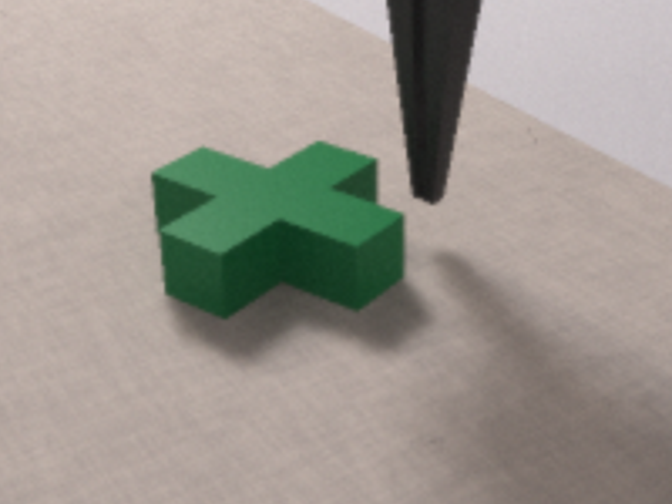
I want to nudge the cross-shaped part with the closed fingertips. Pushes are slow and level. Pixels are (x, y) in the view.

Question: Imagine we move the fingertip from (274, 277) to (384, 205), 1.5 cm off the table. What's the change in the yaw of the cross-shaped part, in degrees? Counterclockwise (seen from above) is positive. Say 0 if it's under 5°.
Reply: 39
